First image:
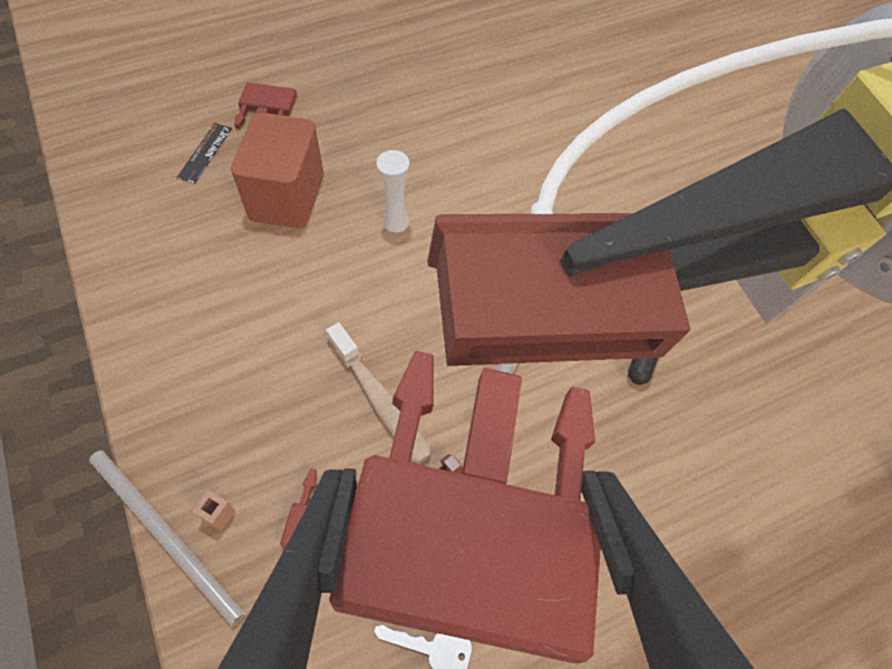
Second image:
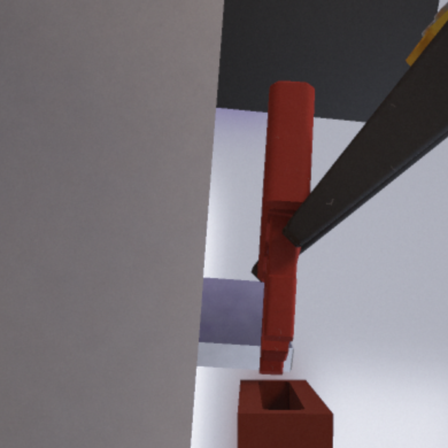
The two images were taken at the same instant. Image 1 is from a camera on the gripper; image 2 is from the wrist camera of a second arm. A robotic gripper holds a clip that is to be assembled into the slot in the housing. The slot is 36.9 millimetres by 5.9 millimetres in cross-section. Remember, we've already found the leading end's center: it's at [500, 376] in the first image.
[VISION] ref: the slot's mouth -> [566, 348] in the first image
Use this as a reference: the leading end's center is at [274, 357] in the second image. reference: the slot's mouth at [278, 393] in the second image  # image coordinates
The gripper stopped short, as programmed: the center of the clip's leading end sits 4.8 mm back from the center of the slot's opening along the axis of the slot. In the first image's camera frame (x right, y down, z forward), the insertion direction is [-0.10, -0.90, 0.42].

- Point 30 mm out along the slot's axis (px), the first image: [597, 511]
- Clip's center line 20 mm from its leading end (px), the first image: [483, 481]
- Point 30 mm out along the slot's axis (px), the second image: [279, 207]
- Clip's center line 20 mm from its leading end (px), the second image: [279, 254]
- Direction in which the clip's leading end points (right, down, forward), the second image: [-0.06, 0.97, -0.23]
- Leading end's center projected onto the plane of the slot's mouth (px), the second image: [274, 384]
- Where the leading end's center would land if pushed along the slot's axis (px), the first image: [497, 351]
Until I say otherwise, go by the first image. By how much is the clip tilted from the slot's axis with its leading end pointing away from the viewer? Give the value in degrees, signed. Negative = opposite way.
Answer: +8
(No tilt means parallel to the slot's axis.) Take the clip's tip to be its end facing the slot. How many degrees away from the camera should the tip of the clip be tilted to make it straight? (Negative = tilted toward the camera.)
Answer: -8°
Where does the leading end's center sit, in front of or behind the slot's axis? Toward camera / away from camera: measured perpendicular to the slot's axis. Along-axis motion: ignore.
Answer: In front
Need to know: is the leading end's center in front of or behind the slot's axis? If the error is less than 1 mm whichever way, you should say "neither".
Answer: In front
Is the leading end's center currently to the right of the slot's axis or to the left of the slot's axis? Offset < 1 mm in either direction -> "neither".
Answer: Left
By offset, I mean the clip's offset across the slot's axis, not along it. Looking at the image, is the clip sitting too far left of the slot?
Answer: Yes
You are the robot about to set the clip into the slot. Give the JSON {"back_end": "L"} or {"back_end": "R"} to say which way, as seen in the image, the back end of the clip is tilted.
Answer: {"back_end": "L"}
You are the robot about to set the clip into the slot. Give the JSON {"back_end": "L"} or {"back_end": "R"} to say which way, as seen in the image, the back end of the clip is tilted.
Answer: {"back_end": "L"}
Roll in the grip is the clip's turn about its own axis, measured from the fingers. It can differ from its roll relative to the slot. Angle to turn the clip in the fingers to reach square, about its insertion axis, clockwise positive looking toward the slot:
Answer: -7°
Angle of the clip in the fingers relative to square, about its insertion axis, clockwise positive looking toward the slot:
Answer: +7°
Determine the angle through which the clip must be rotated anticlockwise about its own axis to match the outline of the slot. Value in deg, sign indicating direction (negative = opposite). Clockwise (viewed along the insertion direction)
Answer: 0
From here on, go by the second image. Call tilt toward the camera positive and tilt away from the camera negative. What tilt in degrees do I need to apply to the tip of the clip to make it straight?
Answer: -17°
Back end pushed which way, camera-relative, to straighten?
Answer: Toward the camera.
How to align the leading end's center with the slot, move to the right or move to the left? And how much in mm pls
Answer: Right, 1 mm
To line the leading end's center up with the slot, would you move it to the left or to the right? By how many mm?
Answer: Right, 1 mm
